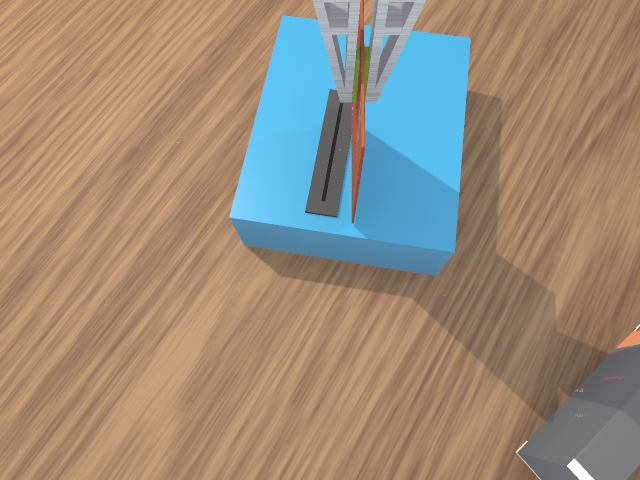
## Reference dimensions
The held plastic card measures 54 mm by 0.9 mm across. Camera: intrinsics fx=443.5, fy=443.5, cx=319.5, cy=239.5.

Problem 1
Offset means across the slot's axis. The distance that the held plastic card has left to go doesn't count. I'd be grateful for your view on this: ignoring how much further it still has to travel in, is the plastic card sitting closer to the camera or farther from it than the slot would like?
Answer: closer
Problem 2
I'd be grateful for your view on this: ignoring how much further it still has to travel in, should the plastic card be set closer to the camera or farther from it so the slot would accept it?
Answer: farther
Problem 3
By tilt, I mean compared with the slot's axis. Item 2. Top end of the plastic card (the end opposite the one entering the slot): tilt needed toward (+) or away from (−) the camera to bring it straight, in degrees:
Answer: -9°
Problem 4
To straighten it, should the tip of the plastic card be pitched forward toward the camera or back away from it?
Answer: The tip should be pitched forward toward the camera.
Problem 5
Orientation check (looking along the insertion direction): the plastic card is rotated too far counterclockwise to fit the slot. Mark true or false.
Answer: True
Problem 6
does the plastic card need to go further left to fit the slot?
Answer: yes
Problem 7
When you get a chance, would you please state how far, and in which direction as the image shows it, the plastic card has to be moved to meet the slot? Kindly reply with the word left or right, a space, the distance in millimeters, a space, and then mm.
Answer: left 9.4 mm
